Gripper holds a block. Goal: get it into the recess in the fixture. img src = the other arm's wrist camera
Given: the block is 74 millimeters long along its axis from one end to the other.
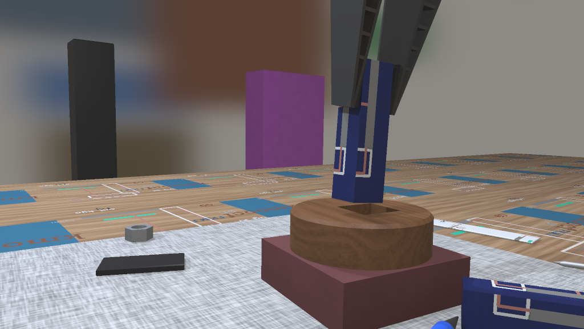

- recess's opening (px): x=368, y=208
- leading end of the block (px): x=356, y=200
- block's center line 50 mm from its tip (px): x=363, y=107
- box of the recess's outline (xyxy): [336, 203, 400, 214]
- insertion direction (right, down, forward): [-0.01, 1.00, 0.09]
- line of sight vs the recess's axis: 79°
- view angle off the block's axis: 84°

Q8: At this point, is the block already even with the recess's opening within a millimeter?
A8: no
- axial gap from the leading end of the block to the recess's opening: 7.7 mm
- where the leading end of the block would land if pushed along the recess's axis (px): x=356, y=214
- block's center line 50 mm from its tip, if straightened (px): x=359, y=107

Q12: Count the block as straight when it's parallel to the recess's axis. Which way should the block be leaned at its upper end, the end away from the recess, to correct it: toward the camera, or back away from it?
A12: Toward the camera

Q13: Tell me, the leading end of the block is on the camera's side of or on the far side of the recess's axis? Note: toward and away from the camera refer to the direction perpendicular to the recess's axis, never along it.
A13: camera's side

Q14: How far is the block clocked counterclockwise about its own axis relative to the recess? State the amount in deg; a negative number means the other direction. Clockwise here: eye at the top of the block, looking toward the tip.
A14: 0

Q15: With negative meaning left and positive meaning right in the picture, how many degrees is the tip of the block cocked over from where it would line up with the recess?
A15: -3°
